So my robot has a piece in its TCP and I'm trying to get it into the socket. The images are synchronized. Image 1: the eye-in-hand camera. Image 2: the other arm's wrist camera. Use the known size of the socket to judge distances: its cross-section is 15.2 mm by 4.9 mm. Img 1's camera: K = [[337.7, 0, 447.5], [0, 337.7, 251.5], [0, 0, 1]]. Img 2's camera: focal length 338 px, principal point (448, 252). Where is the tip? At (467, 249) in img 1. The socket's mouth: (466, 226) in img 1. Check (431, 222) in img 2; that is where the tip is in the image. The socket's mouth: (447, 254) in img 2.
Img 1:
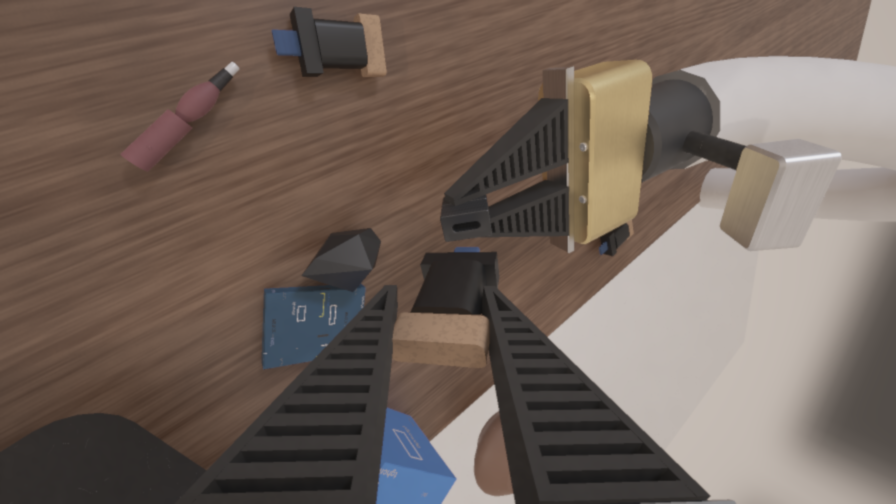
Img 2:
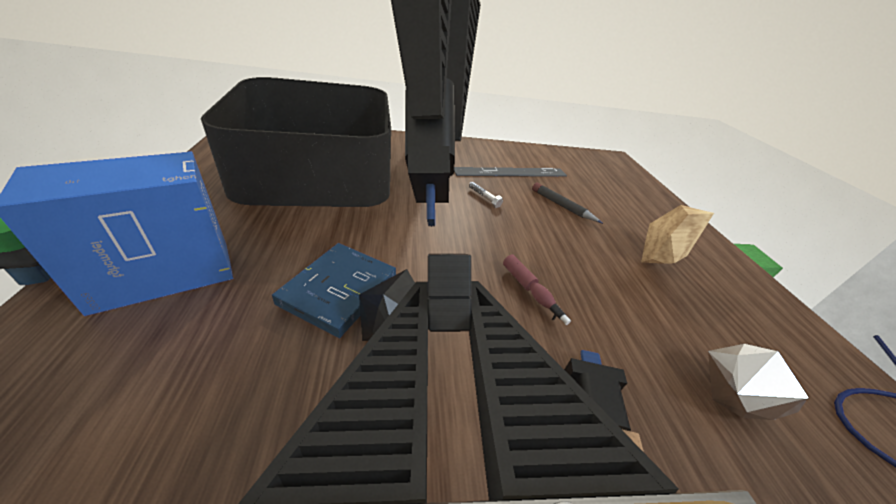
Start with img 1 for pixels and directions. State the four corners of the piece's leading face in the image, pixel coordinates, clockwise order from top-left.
(455, 247), (478, 246), (479, 251), (455, 251)
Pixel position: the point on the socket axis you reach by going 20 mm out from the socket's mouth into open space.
(466, 246)
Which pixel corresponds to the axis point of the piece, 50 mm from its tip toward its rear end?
(445, 318)
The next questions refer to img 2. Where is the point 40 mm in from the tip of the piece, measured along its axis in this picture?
(430, 128)
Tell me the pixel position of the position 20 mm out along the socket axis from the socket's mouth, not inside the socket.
(447, 203)
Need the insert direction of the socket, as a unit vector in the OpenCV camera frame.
[0.00, 1.00, 0.02]
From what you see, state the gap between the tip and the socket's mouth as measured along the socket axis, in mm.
12.2 mm
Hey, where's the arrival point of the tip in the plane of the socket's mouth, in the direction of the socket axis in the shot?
(431, 254)
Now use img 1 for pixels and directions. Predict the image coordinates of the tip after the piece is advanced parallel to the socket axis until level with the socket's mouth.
(467, 237)
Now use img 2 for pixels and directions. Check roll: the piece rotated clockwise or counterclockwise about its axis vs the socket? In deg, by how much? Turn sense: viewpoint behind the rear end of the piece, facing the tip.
clockwise, 2°
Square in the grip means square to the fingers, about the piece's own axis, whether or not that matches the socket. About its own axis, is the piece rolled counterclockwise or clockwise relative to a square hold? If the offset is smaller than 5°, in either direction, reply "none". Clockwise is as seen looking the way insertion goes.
counterclockwise
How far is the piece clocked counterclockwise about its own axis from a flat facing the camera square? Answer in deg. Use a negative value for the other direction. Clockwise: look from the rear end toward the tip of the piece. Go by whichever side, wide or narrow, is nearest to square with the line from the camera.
-2
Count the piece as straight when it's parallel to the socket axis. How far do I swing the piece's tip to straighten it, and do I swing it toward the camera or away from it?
10°, away from the camera
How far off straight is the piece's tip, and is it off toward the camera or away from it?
10°, toward the camera
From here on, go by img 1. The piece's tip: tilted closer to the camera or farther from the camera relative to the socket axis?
closer
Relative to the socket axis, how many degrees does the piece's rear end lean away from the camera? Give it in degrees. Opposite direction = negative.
2
